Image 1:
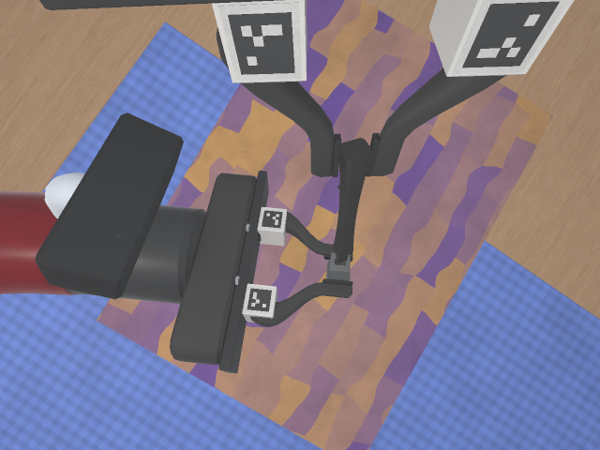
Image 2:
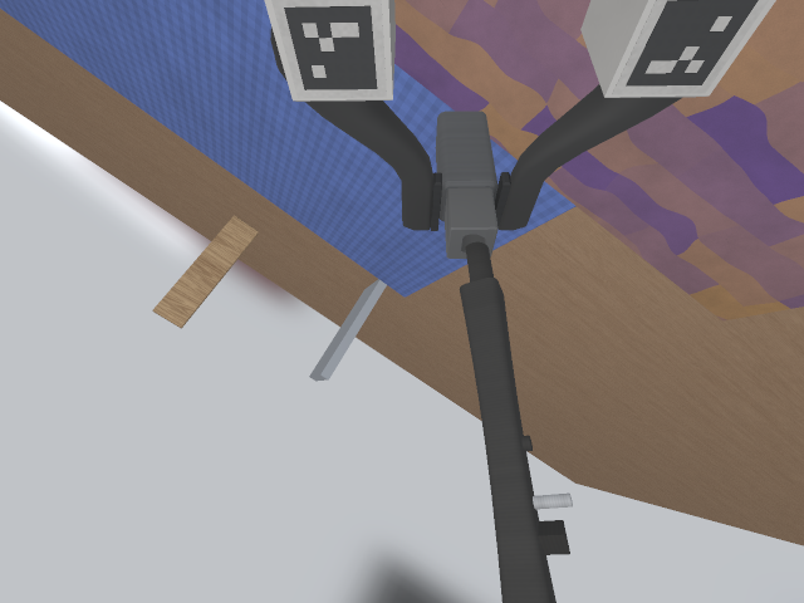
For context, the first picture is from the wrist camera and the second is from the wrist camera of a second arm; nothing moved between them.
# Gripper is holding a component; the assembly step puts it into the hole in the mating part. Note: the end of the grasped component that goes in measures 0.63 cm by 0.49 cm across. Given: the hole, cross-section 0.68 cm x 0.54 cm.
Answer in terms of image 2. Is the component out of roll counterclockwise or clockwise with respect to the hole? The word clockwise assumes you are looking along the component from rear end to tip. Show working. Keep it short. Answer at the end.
Across its tip, its midline runs from [465, 253] to [485, 247]
Matched to the hole, that would run from [465, 250] to [485, 250]
So it's rolled about 23° counterclockwise
Answer: counterclockwise
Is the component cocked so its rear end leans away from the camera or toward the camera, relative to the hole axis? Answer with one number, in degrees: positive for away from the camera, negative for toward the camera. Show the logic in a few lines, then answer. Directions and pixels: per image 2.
If it were straight, the component would be seen about 50° from end-on
It's seen about 49° from end-on
Its rear end leans 50 - 49 = 1° toward the camera, so its tip points away from the camera
Answer: -1
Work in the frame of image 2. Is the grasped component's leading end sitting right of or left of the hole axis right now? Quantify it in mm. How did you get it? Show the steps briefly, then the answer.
Tip at [475, 250], hole at [471, 244]
Gap along the axis ≈ 1.2 mm
Pushed straight in, it lands at [475, 246]
Its miss has a component of 3.6 px right
Scale that way ≈ 4.22 px/mm
Offset = 3.6 / 4.22 = 0.9 mm
Answer: 0.9 mm right
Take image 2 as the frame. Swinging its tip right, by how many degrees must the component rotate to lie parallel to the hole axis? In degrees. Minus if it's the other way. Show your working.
Tip at [475, 250]
50 mm back along its center line: [509, 470]
If it were straight, that would be at [499, 471]
The difference has a component of 10.0 px right
At about 5.97 px/mm, that's 10.0 / 5.97 = 1.7 mm
Its rear end leans asin(1.7 / 50) = 2° that way, so its tip points left
Answer: 2
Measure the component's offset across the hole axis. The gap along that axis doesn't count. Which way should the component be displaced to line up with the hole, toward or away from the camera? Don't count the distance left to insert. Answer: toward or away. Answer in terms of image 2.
toward
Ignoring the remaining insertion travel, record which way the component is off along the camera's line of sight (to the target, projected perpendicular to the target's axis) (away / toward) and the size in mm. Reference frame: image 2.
Away, 0.9 mm
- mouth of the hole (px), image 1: [340, 261]
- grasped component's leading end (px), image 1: [341, 259]
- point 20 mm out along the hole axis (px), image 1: [343, 246]
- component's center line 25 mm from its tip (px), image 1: [344, 238]
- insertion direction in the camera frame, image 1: [0.04, 0.49, 0.87]
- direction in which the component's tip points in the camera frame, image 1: [0.07, 0.51, 0.86]
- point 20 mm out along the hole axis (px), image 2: [478, 315]
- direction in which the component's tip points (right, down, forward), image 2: [-0.01, -0.83, 0.56]
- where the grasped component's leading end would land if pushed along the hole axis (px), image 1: [341, 260]
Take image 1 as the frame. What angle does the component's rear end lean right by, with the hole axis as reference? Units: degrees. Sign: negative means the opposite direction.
-2
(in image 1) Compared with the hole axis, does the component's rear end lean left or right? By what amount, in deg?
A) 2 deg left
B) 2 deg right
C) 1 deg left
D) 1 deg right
A
